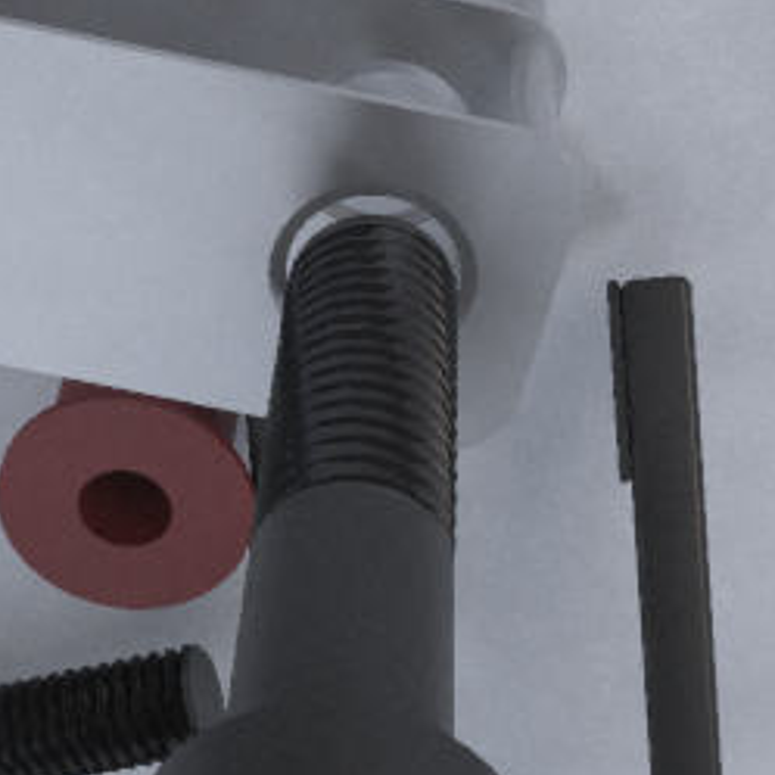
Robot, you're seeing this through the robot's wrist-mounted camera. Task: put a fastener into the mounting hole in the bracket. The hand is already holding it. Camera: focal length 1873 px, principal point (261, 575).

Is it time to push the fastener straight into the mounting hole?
Yes. It's lined up and straight, so push it straight in.
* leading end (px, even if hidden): (371, 287)
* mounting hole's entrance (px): (372, 278)
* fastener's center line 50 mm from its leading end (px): (352, 551)
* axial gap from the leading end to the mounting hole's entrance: 2.1 mm
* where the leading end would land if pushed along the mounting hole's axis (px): (372, 278)
